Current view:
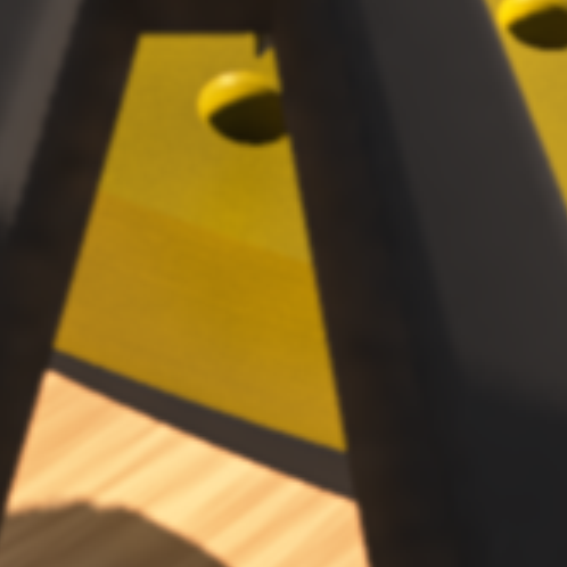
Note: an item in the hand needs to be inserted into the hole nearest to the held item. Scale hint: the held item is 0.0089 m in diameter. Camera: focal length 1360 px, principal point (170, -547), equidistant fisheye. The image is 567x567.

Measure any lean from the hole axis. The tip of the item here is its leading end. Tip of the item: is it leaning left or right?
Left.
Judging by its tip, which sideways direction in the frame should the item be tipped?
Right
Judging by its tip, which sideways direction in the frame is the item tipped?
Left
